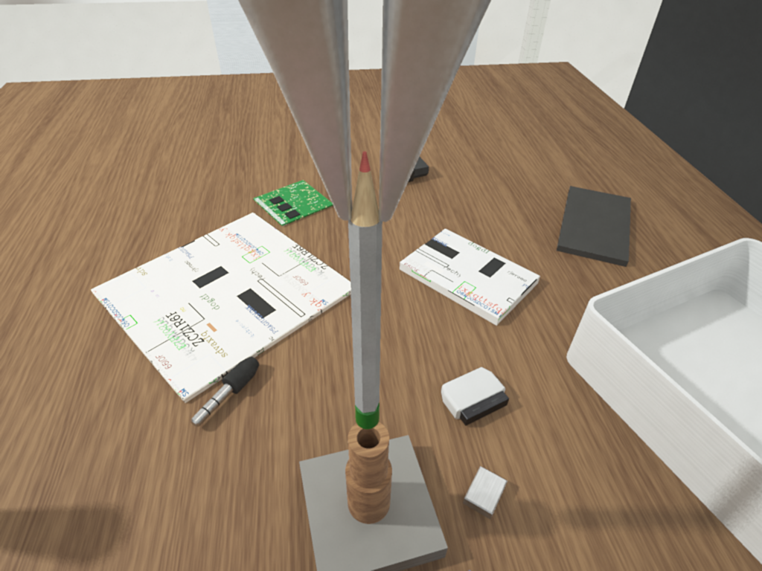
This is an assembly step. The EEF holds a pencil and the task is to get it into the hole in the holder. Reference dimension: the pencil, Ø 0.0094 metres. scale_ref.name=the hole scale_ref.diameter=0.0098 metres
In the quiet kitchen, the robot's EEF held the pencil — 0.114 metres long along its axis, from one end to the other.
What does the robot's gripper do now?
Shift the pencil 0.6 mm nearer to the camera. Then push it straight in.
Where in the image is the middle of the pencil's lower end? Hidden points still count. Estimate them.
(367, 420)
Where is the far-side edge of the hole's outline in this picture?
(368, 427)
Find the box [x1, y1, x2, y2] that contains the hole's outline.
[356, 427, 380, 448]
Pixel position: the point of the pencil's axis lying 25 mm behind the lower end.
(367, 380)
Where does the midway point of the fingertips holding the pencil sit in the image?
(365, 215)
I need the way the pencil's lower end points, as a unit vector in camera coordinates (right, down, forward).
[-0.01, 0.76, 0.65]
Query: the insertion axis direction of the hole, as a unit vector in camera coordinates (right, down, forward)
[-0.01, 0.73, 0.68]
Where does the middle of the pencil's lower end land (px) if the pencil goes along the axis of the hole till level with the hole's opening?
(367, 436)
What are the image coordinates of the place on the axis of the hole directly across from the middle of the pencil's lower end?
(368, 421)
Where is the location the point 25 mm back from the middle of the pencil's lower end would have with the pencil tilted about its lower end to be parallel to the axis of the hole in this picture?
(367, 382)
